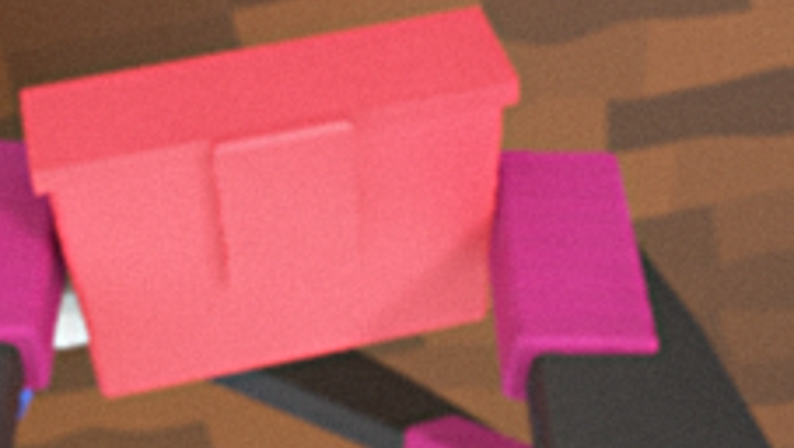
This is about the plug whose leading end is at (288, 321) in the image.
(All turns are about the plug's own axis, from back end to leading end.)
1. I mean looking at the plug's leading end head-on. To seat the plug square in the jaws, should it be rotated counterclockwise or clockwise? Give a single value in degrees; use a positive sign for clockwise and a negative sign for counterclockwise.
-13
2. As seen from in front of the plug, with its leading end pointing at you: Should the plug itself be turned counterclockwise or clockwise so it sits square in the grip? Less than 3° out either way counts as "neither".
counterclockwise
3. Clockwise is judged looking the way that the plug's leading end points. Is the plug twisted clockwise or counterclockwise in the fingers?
counterclockwise
